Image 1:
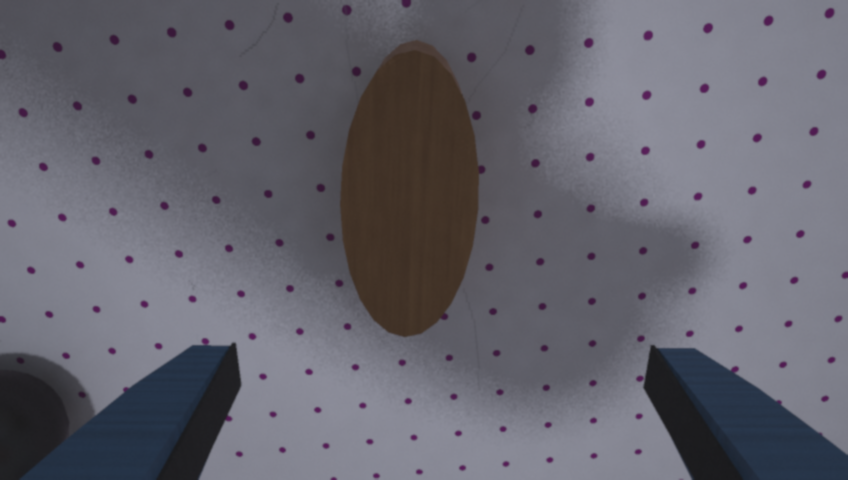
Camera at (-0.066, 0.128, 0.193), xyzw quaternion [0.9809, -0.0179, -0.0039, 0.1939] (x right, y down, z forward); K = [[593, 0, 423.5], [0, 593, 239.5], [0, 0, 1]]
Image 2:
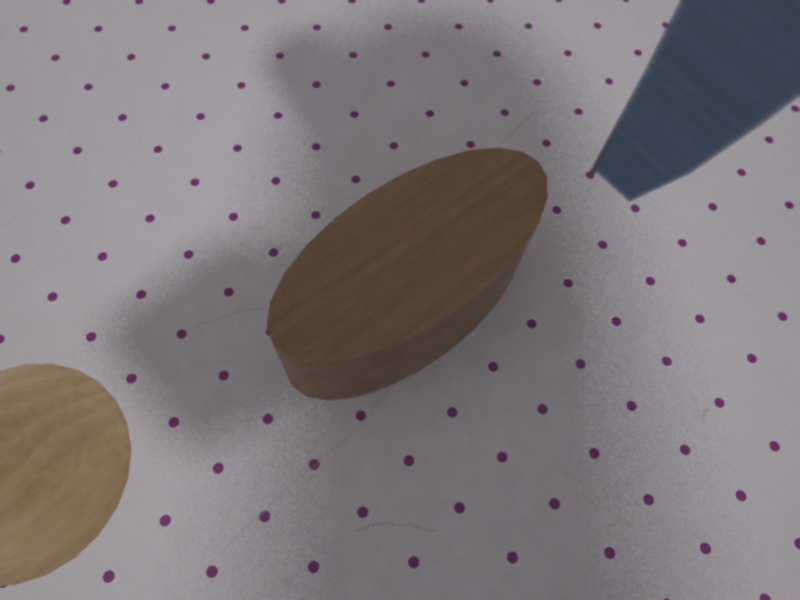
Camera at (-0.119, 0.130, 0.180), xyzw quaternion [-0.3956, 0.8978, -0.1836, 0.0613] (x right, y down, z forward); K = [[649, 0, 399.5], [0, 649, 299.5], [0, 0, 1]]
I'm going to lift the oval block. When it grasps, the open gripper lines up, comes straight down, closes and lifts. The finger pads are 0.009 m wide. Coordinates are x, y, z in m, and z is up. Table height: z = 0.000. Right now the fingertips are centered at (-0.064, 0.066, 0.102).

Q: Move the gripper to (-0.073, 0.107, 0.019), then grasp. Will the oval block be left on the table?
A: No
